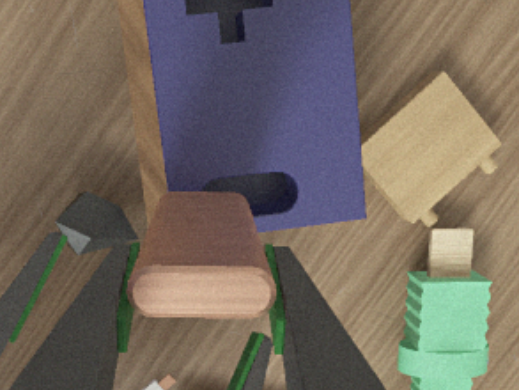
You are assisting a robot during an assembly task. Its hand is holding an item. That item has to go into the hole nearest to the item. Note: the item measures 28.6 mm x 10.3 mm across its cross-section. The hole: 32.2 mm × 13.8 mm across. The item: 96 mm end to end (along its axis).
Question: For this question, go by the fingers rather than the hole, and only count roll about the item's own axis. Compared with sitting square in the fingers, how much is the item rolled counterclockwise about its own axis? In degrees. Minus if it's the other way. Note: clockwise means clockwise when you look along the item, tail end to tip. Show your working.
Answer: Across its tip, its midline runs from [161, 206] to [244, 208]
Square in the fingers, that would run from [161, 206] to [244, 208]
So it's rolled about 0°
Answer: 0

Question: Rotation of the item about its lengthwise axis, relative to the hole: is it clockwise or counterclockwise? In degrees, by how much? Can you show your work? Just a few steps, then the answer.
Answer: Across its tip, its midline runs from [161, 206] to [244, 208]
Matched to the hole, that would run from [162, 212] to [244, 202]
So it's rolled about 8° clockwise
Answer: clockwise, 8°
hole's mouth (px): [249, 196]
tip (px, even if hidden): [203, 207]
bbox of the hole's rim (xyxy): [200, 171, 298, 220]
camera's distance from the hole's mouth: 24.9 cm

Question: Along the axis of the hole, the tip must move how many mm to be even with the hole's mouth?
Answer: Unclear when looking along the axis: about 0 to 25 mm. A look from the side would settle it.
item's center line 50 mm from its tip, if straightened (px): [216, 239]
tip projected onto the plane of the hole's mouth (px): [201, 203]
